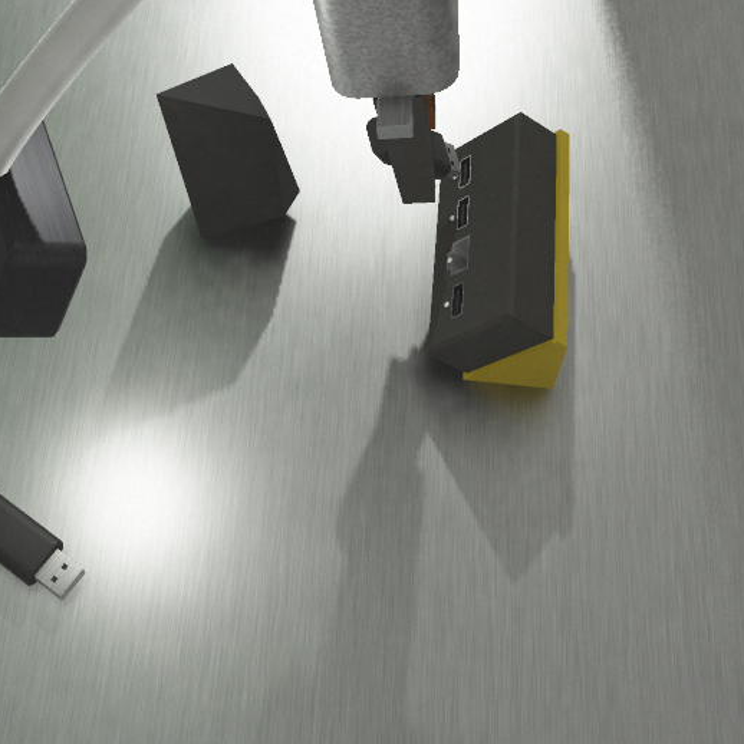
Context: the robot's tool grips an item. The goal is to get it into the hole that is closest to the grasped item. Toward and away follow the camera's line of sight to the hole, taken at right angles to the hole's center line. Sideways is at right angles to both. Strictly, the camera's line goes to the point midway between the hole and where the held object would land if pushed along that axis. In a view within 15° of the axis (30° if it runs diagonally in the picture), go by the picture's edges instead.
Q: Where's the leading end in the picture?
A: [453, 161]
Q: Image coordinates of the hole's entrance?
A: [465, 171]
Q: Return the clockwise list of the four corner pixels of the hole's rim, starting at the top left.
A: [461, 161], [470, 155], [469, 182], [459, 187]
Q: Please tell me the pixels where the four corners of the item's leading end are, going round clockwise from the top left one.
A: [443, 149], [453, 144], [462, 173], [452, 178]
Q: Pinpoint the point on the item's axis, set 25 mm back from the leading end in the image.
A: [418, 149]
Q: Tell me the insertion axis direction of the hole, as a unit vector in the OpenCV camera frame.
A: [0.78, 0.41, 0.47]
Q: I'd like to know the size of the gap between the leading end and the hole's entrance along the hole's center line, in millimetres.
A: 9.3
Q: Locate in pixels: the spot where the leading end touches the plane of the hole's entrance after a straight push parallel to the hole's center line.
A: [471, 172]
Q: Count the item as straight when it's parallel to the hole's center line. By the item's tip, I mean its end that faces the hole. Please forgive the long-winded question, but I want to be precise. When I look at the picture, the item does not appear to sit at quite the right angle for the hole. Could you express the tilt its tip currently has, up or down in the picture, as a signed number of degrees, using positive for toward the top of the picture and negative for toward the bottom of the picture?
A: +6.2°
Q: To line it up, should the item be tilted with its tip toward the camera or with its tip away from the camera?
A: Tilt it 26.7° with its tip toward the camera.
